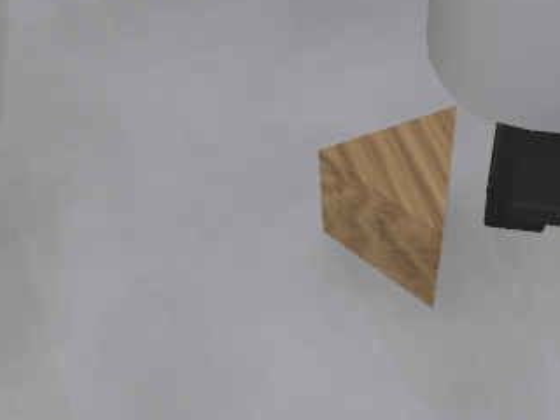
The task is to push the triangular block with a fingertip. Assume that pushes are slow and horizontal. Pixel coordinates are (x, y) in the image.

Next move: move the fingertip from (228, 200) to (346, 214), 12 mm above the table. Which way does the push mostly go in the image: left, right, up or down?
right

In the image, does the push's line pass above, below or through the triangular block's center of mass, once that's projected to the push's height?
Through it

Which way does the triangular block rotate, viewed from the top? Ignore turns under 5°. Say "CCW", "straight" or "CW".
straight
